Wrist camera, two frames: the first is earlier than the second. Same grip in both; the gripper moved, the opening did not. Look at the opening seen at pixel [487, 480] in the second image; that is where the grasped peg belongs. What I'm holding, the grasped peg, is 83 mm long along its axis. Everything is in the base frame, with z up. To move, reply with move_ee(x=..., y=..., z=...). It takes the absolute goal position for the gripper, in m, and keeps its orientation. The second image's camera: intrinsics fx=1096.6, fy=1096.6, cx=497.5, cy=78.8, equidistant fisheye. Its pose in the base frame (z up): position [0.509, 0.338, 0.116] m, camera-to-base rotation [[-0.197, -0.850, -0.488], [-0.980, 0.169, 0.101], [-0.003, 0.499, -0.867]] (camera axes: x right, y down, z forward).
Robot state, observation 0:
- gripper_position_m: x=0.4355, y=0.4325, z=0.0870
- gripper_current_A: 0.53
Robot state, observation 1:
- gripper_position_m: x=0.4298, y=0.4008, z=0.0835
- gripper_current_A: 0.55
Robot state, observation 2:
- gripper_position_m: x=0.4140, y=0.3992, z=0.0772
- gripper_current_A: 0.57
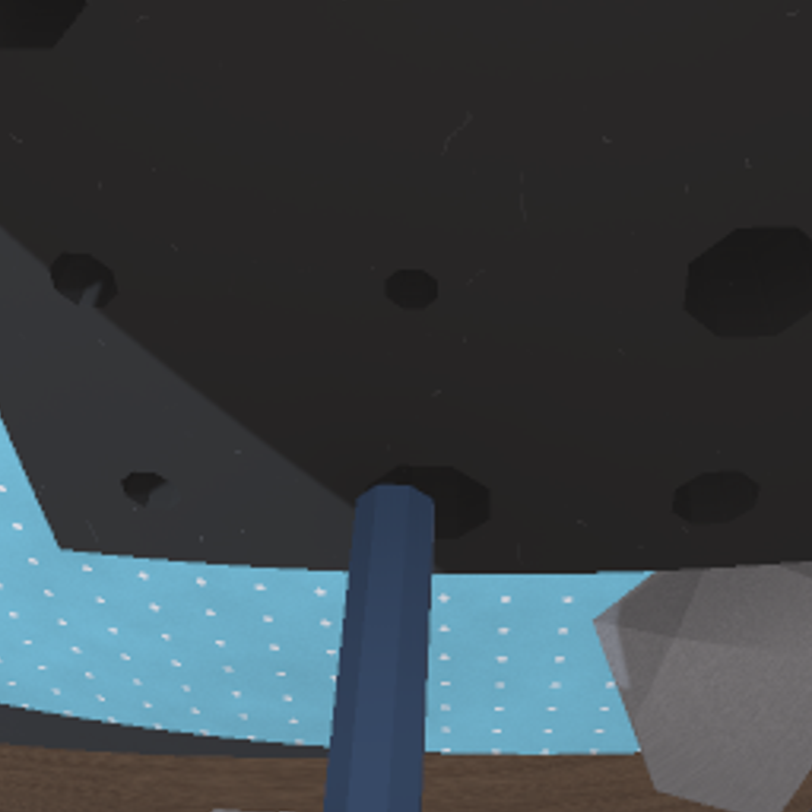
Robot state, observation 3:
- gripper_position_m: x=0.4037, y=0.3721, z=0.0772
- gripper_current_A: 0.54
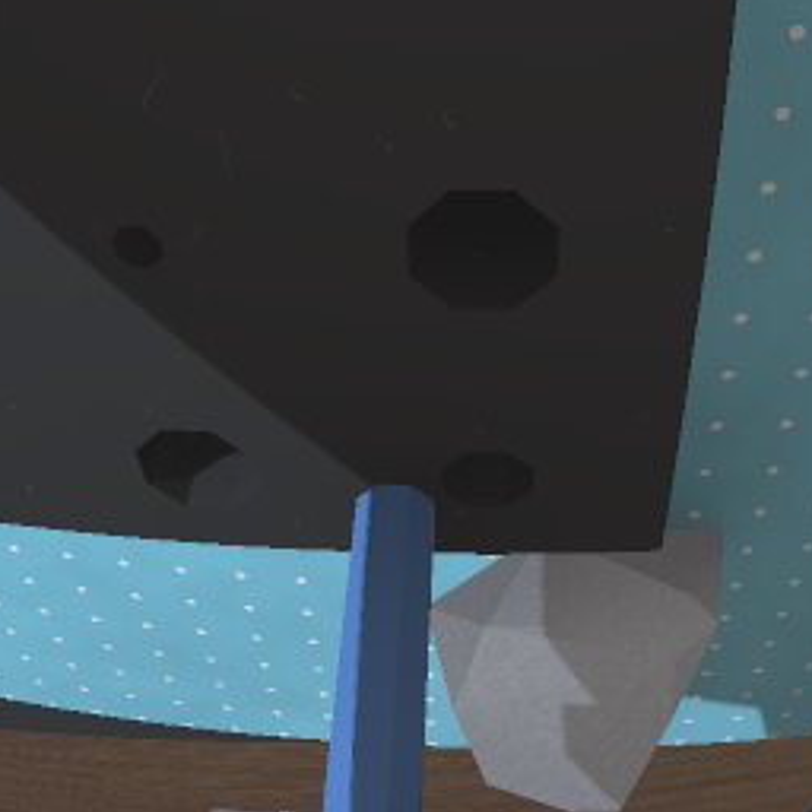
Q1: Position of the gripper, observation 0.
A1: x=0.4355, y=0.4325, z=0.0870
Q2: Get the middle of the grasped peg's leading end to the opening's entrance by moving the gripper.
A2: move_ee(x=0.4064, y=0.3600, z=0.0769)
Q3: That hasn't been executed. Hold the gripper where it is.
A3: move_ee(x=0.4037, y=0.3721, z=0.0772)
